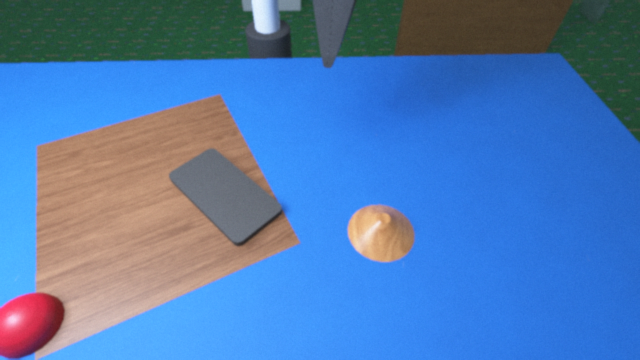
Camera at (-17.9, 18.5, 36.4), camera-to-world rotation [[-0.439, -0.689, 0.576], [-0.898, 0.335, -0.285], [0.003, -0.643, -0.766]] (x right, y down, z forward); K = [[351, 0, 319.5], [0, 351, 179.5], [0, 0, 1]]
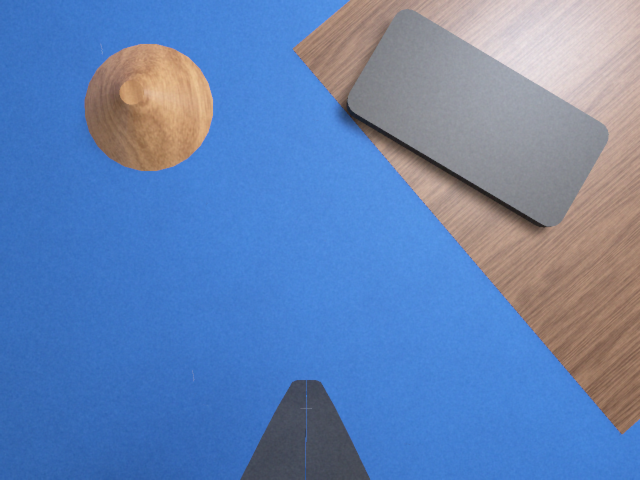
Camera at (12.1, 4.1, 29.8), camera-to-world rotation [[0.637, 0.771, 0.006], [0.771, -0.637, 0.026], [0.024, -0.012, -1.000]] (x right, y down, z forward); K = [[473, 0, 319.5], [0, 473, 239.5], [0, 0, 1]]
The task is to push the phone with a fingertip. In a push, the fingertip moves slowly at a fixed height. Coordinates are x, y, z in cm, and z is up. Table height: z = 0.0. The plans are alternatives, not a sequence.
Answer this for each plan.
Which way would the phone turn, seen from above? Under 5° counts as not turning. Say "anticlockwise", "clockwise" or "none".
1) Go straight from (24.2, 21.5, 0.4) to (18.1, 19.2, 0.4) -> none
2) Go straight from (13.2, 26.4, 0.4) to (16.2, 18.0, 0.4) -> clockwise
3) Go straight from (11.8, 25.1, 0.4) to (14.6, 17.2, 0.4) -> clockwise
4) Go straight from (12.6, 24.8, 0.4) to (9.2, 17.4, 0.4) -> anticlockwise
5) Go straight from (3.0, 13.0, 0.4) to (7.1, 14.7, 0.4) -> none
